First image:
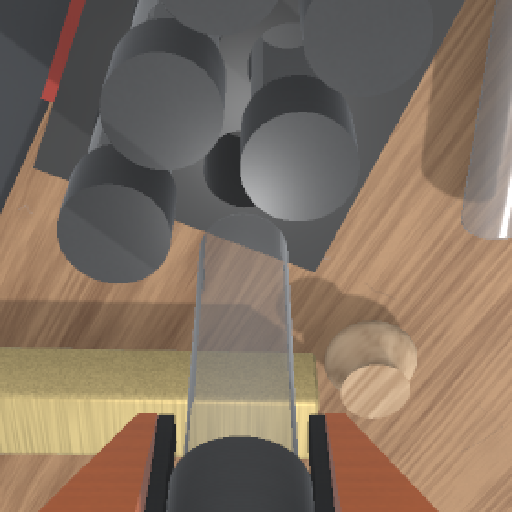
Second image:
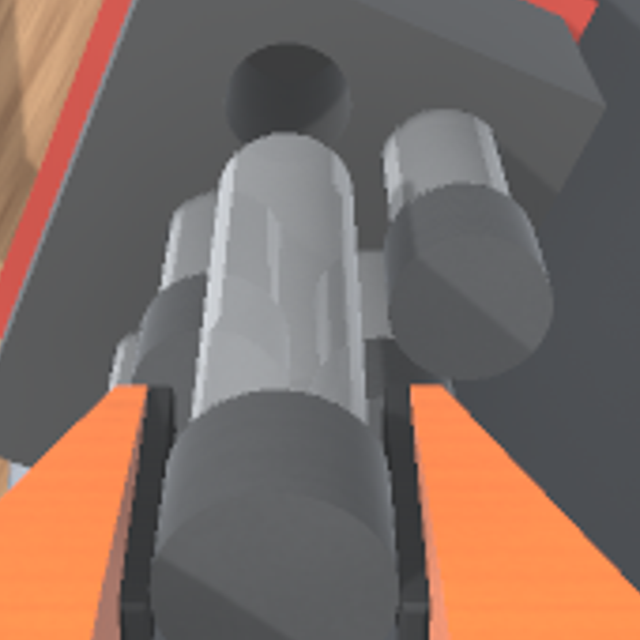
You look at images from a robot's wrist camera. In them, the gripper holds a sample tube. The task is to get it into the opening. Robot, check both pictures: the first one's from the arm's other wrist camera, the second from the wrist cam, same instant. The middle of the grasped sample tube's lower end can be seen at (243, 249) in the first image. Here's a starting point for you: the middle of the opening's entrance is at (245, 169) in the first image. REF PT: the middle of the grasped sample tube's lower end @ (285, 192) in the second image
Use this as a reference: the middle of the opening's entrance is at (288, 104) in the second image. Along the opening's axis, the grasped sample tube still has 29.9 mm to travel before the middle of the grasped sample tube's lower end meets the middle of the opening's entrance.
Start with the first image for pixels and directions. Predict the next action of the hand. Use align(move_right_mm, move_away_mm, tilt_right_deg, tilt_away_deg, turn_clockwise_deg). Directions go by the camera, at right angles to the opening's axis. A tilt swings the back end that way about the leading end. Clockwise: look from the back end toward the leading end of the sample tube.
align(0.0, -0.3, 0, 0, 0)
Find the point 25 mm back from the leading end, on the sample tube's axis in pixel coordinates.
(242, 332)
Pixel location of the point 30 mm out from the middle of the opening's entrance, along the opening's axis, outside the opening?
(243, 247)
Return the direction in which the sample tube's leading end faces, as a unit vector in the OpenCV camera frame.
[0.00, -0.63, 0.78]
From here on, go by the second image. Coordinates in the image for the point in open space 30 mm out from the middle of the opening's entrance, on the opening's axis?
(286, 195)
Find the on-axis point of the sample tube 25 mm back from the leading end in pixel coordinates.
(283, 291)
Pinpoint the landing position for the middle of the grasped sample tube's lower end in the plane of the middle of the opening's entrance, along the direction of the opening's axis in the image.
(287, 101)
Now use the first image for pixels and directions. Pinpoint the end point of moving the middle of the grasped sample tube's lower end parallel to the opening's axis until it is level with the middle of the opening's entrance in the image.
(245, 171)
